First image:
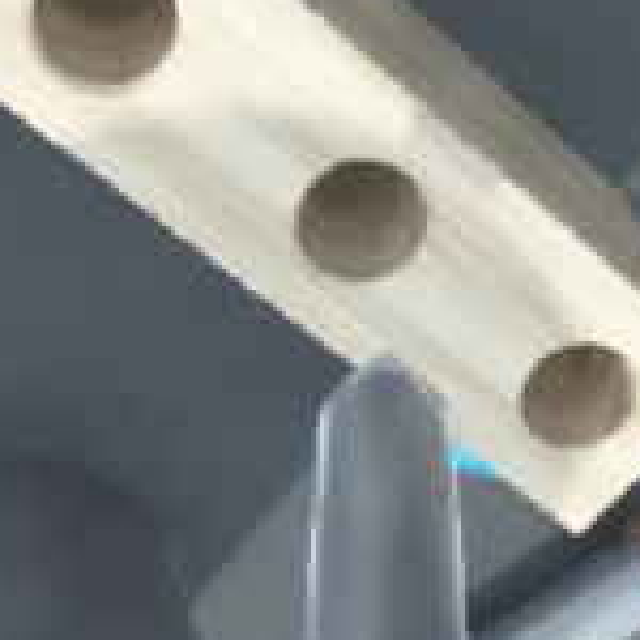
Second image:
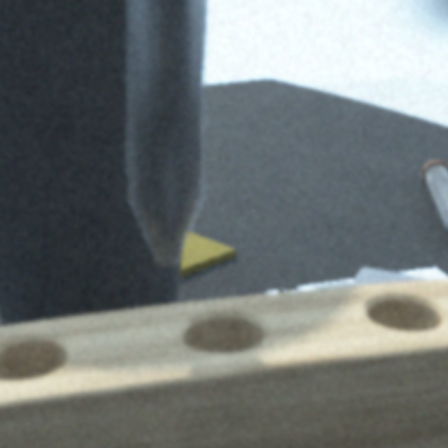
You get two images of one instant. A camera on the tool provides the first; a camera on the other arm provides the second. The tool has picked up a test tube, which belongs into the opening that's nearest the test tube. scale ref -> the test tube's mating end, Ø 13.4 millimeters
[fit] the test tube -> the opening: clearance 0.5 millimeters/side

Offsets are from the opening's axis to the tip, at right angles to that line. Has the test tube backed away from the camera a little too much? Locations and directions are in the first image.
Yes
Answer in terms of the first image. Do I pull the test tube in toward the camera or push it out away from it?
Pull it in toward the camera, 11.1 mm.
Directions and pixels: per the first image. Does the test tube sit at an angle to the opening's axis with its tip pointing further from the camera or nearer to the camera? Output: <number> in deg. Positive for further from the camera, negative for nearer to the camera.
-1
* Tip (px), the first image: (386, 363)
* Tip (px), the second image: (167, 264)
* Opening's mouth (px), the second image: (223, 330)
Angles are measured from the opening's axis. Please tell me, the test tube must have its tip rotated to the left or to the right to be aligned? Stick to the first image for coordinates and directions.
To the left.
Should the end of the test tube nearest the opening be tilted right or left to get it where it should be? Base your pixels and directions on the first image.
left
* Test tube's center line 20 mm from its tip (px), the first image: (386, 476)
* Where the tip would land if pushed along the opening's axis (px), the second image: (170, 317)
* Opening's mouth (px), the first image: (363, 225)
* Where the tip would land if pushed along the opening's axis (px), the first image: (373, 317)
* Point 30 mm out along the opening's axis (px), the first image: (404, 358)
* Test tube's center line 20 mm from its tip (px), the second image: (166, 152)
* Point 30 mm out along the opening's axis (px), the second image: (220, 165)
